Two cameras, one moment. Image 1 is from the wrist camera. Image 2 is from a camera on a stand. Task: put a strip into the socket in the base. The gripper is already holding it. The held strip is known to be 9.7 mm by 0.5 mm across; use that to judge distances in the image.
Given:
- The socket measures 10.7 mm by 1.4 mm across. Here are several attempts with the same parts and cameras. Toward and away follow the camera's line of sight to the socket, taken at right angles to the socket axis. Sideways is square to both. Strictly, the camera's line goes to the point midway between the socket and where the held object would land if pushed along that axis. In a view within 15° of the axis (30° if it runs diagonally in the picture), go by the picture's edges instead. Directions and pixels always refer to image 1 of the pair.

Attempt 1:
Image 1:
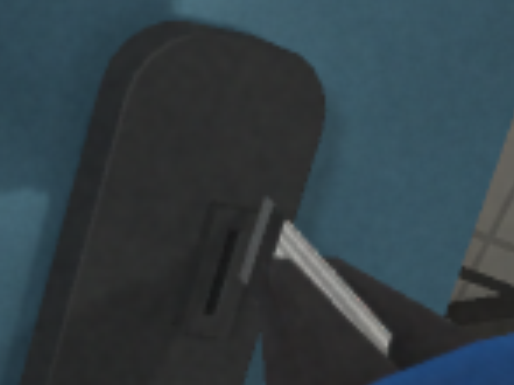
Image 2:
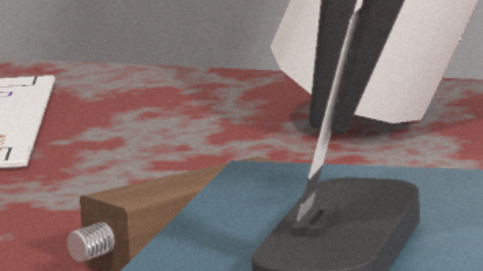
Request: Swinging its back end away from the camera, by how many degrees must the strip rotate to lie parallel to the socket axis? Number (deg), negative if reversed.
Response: 16
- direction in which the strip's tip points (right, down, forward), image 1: [0.02, -0.25, 0.97]

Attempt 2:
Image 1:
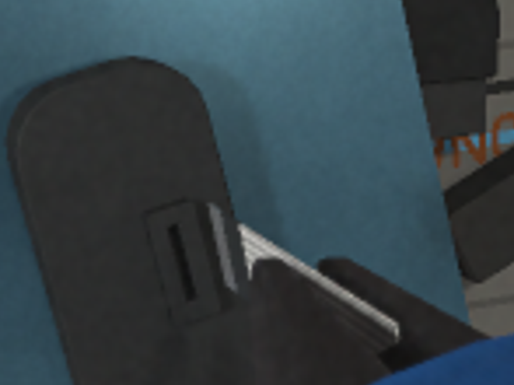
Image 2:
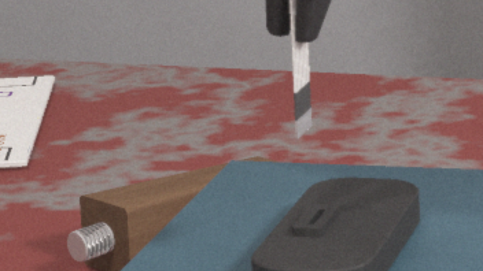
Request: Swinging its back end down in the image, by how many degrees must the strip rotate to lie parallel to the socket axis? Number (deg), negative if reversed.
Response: 0
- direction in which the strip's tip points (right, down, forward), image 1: [-0.12, -0.21, 0.97]

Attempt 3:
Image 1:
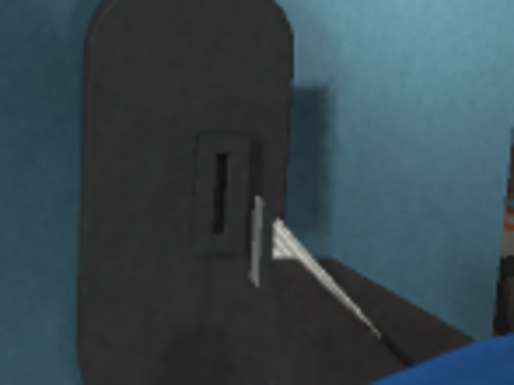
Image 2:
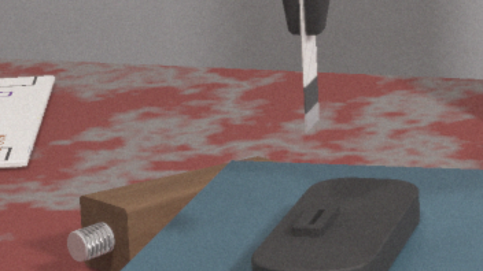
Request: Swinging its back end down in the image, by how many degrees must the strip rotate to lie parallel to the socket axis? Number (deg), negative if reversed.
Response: 0
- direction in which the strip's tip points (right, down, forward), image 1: [0.02, -0.25, 0.97]

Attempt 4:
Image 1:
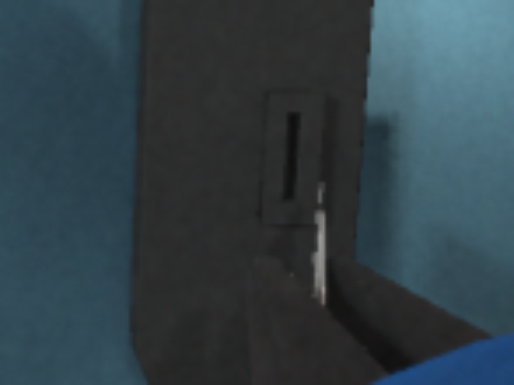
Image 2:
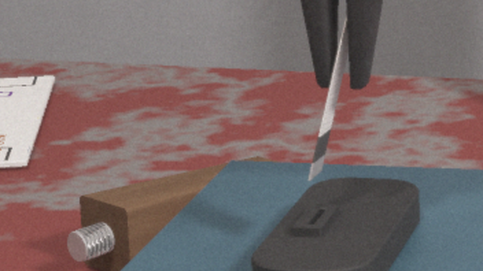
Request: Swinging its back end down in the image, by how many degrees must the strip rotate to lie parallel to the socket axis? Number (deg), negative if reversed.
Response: -6
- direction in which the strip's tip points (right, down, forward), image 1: [0.25, -0.33, 0.91]
